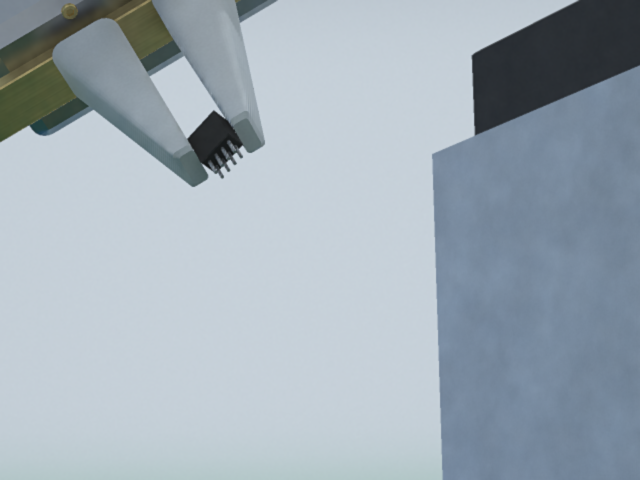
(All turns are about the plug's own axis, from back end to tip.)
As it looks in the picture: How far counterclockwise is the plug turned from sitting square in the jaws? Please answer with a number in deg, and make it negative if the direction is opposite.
20
